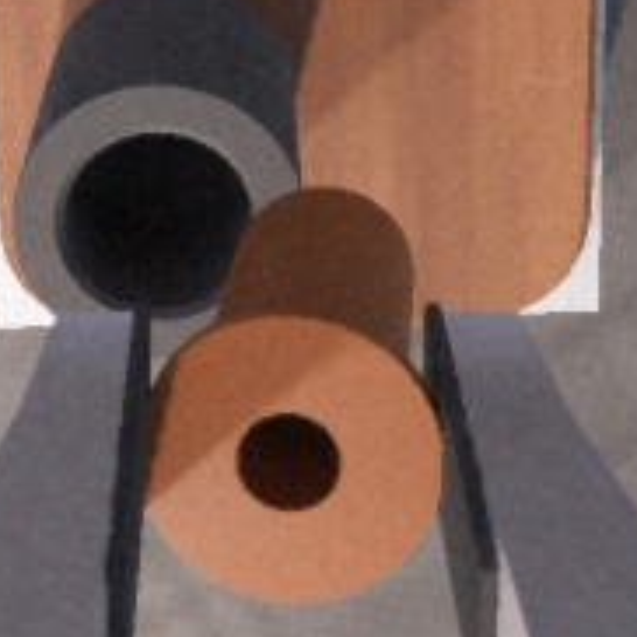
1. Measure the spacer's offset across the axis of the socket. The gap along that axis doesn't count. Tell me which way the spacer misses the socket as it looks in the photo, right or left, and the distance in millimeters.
Right, 12 millimeters
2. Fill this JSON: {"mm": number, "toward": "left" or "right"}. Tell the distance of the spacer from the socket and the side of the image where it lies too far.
{"mm": 12, "toward": "right"}
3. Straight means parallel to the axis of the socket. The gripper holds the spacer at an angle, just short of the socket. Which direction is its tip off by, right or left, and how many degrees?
Right, 6.0 degrees
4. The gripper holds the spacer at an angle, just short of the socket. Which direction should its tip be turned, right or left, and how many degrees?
Left, 6.0 degrees
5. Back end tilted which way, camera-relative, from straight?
Toward the camera.
